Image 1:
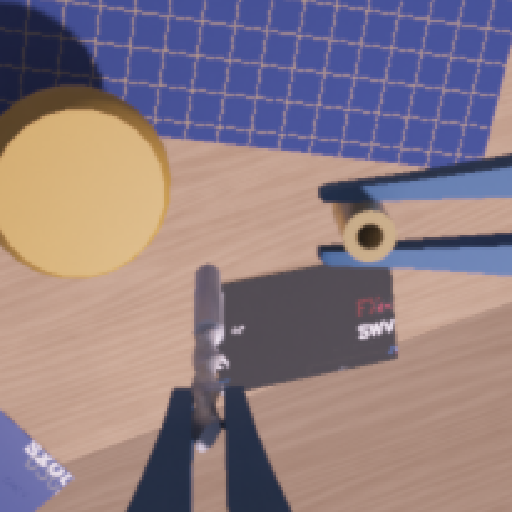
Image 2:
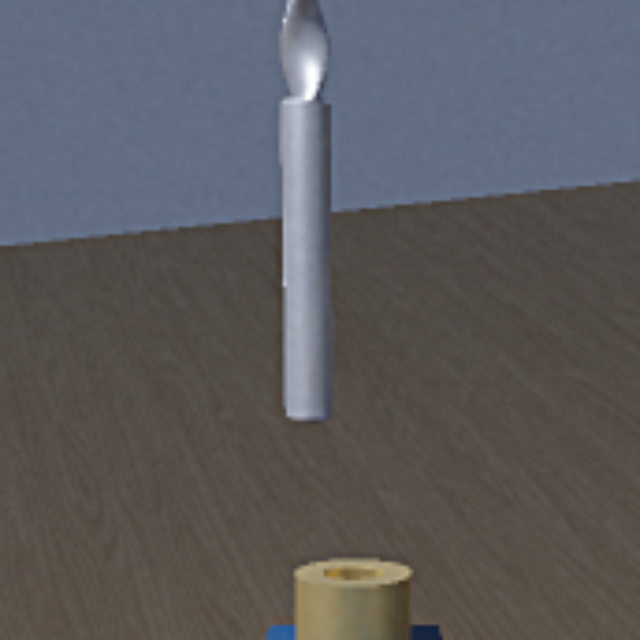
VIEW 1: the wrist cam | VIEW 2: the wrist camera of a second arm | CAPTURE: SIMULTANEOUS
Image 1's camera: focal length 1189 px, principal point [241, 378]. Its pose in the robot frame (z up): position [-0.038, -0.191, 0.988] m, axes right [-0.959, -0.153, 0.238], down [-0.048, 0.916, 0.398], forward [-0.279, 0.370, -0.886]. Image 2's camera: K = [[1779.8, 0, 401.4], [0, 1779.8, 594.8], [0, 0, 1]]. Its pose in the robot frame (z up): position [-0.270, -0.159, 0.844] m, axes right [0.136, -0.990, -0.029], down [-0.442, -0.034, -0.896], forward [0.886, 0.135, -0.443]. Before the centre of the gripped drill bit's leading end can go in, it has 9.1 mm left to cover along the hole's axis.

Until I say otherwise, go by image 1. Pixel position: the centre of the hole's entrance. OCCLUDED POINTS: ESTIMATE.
[369, 236]
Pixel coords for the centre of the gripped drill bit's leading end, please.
[208, 275]
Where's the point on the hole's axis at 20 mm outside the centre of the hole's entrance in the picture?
[383, 265]
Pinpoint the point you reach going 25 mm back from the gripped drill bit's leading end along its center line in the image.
[208, 318]
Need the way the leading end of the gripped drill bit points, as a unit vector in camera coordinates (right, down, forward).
[-0.03, -0.38, 0.93]
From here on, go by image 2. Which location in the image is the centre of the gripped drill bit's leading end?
[309, 419]
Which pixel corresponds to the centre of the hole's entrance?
[353, 572]
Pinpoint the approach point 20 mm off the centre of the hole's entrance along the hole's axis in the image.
[351, 350]
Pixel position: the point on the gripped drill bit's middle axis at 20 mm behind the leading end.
[307, 228]
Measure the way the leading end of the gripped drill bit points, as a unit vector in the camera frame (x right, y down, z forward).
[0.00, 0.97, 0.24]
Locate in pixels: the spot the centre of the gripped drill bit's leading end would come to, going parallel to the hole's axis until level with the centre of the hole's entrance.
[310, 503]
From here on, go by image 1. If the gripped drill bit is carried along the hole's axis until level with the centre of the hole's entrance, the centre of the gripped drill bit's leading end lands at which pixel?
[207, 262]
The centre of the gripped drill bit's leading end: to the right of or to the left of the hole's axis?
left
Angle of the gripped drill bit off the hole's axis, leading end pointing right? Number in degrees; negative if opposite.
0
